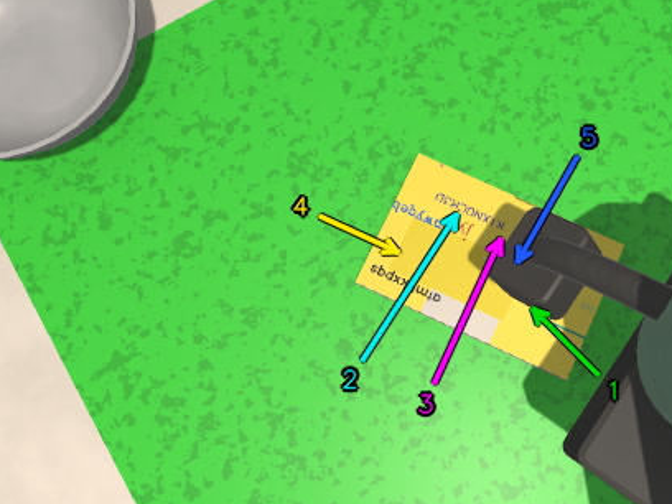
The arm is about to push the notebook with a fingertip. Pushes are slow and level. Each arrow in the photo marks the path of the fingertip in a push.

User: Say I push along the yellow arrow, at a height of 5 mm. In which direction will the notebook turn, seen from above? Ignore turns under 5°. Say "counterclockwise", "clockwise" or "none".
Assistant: none
